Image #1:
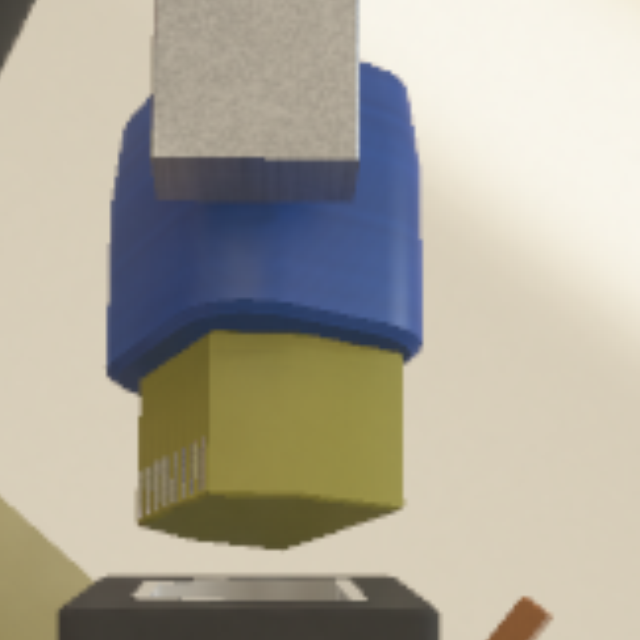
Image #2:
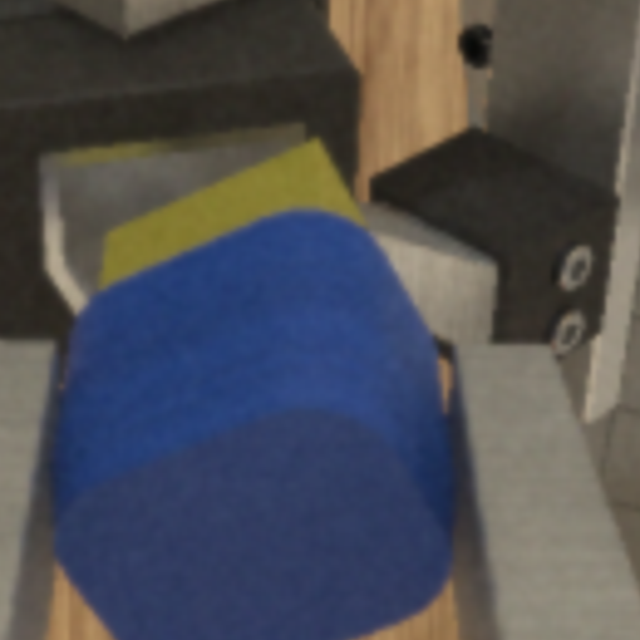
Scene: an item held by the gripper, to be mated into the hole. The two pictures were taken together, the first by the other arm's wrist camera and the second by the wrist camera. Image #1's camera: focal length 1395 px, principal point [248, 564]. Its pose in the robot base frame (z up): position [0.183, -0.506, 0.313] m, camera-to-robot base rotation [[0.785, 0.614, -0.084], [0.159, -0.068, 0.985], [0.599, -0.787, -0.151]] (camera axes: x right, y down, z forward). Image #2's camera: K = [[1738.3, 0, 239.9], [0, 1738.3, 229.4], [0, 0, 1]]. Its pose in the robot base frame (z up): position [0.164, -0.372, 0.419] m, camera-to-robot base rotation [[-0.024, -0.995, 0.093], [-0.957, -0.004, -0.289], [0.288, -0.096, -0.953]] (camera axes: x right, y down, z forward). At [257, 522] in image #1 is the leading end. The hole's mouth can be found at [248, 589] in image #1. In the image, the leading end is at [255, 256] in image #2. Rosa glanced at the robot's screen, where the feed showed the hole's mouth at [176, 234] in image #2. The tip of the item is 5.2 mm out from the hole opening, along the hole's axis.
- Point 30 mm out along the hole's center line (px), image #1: [248, 178]
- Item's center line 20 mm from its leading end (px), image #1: [260, 255]
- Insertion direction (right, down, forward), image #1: [0.00, 1.00, 0.07]
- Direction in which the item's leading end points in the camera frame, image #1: [-0.01, 0.98, -0.19]
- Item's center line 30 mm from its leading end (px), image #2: [253, 544]
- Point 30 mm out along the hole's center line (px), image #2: [283, 501]
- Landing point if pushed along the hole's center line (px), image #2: [237, 218]
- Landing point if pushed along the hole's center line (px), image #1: [257, 595]
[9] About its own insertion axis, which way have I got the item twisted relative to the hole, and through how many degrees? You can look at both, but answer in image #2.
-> Counterclockwise, through 28 degrees.
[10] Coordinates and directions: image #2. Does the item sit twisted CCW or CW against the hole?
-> It sits twisted 28° CCW.
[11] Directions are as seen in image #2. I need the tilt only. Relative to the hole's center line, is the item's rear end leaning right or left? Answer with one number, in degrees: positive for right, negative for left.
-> -14
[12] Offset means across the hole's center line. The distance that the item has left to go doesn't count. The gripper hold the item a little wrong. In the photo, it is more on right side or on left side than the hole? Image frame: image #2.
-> Right side
